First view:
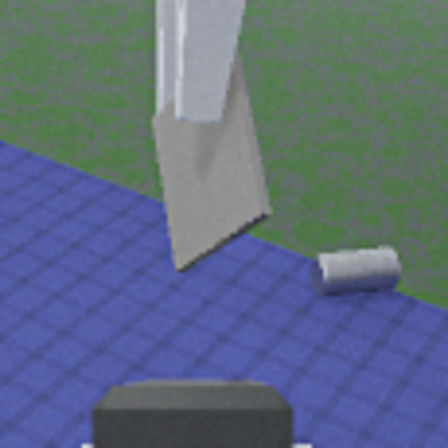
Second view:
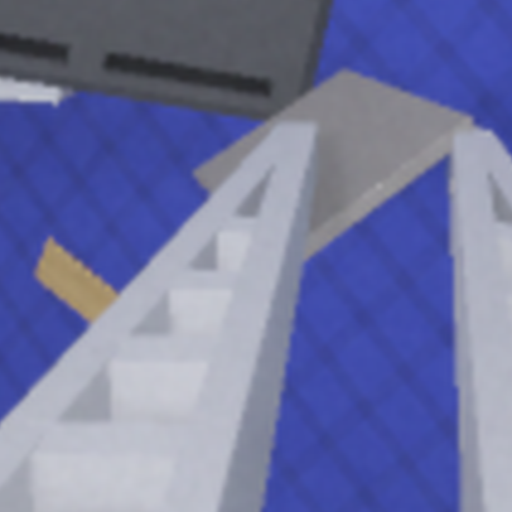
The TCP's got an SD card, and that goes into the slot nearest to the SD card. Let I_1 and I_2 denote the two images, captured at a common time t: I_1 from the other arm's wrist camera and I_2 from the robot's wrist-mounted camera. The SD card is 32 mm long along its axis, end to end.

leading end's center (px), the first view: (221, 245)
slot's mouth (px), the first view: (235, 381)
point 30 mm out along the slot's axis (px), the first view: (234, 194)
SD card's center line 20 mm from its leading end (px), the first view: (203, 143)
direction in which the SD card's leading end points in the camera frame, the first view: [0.16, 0.93, -0.34]
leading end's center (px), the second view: (273, 125)
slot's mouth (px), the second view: (190, 76)
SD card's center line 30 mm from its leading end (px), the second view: (382, 181)
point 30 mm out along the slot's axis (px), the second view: (196, 146)
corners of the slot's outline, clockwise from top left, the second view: (107, 53), (273, 82), (269, 97), (104, 69)
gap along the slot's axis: 23.0 mm
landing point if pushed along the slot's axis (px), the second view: (259, 74)
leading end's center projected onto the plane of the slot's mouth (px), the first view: (221, 380)

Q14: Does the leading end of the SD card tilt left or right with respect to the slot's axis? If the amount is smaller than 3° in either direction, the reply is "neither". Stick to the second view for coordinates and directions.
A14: left

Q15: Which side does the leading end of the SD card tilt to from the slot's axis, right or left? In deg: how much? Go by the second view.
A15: left, 18.9°

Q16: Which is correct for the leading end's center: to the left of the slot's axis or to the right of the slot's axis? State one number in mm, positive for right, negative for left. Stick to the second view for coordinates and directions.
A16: 10.0

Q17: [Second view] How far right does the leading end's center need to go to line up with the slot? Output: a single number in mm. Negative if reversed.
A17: -10.0

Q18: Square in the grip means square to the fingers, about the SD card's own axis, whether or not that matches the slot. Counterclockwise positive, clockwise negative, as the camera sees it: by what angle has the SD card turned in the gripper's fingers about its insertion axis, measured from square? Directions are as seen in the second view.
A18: 29.4°

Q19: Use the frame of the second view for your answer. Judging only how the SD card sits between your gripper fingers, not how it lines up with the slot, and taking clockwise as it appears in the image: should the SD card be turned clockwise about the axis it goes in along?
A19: Yes

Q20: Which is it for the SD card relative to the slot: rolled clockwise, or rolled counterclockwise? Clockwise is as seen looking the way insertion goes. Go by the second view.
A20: counterclockwise

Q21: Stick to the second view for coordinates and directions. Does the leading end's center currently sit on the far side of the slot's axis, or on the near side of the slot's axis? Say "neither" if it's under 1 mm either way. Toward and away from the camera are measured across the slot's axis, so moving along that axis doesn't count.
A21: far side
